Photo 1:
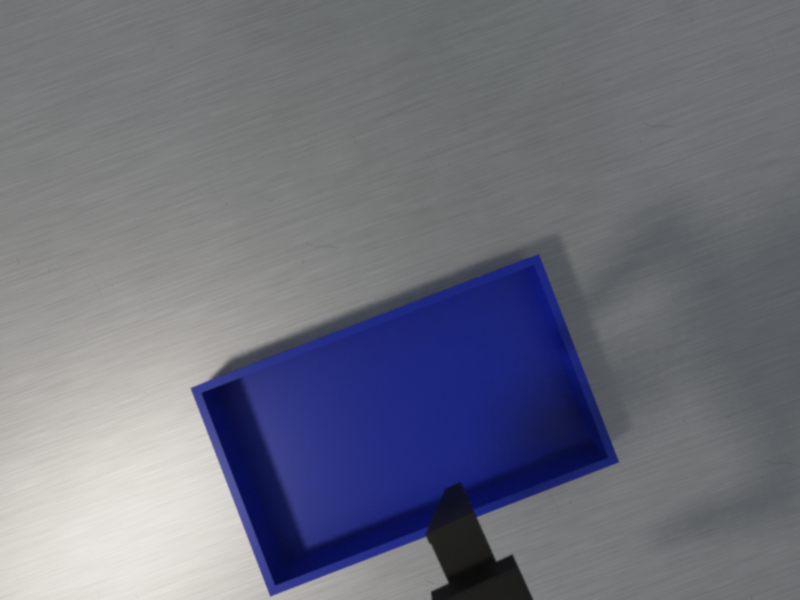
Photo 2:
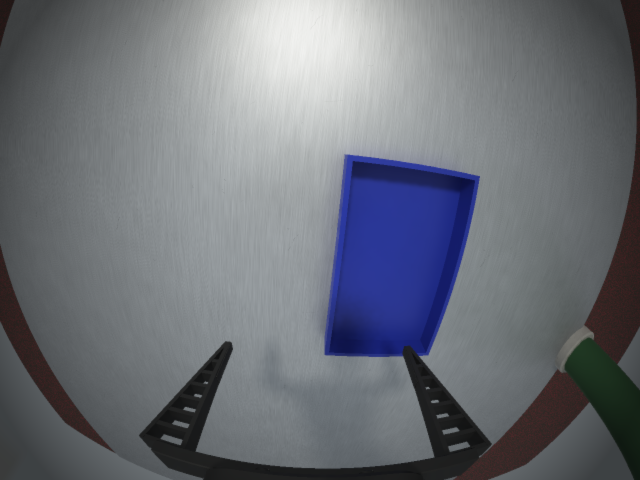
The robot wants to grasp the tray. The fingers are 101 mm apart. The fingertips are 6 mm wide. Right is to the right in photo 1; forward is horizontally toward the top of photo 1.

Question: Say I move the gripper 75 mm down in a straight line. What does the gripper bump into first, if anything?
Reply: Nothing
